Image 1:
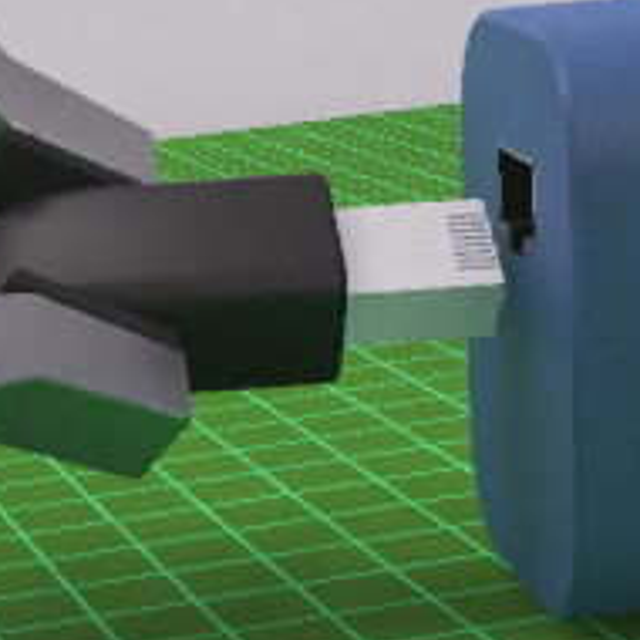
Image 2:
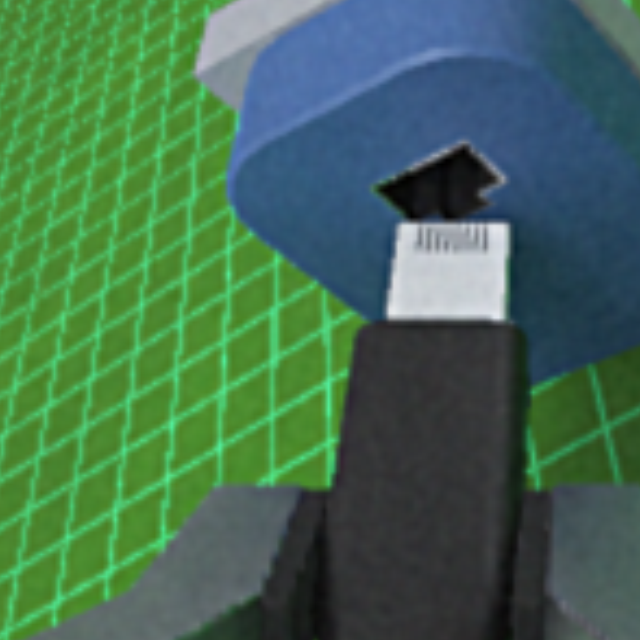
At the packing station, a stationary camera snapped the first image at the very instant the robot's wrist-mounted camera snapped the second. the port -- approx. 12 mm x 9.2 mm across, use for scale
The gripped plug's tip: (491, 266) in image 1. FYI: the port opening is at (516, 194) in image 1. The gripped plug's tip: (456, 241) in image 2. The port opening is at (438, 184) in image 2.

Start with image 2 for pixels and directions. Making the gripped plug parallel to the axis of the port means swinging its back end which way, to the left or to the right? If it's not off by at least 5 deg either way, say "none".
none
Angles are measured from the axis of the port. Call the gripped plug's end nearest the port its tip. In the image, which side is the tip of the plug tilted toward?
Right
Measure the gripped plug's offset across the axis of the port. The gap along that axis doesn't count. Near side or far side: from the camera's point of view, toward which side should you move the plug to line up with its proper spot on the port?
Near side
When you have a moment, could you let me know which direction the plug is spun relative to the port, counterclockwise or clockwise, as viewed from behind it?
Clockwise
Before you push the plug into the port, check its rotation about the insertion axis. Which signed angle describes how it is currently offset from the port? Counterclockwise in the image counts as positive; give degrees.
-32°
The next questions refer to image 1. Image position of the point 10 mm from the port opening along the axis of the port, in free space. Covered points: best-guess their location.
(409, 205)
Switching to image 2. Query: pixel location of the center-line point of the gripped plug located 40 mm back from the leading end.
(421, 607)
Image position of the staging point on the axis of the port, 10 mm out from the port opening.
(434, 259)
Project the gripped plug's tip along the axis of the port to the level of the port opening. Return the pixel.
(456, 228)
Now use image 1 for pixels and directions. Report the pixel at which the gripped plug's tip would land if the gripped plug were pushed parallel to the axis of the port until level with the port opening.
(510, 264)
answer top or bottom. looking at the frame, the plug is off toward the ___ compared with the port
bottom
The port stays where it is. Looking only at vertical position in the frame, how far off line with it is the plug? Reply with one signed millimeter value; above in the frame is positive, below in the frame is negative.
-6.4 mm
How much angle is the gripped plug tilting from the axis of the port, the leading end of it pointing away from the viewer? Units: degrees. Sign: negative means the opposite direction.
-2
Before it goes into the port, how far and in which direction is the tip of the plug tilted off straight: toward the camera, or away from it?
2° toward the camera
